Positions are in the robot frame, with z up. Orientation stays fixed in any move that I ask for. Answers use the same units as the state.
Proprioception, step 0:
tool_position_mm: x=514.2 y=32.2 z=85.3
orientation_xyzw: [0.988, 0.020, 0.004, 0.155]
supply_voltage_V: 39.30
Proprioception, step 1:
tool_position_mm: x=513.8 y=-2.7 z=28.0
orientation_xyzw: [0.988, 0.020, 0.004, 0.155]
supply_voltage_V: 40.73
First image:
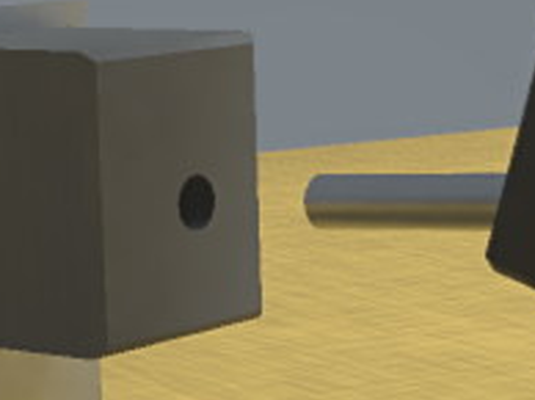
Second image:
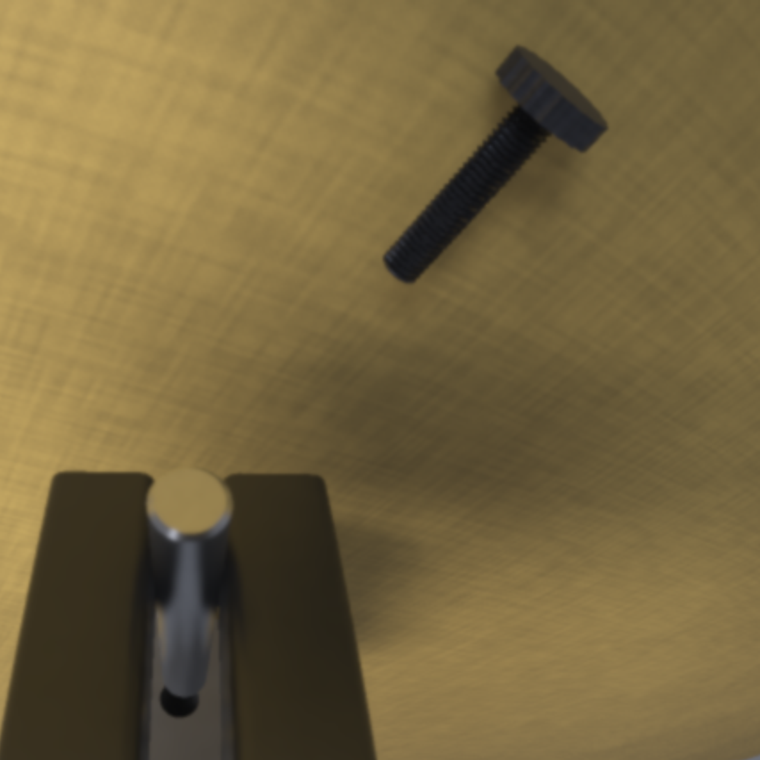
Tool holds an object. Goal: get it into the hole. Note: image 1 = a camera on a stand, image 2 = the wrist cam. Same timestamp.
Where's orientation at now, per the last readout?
[0.988, 0.020, 0.004, 0.155]

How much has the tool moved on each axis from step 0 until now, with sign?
x=-0.4 y=-34.9 z=-57.3
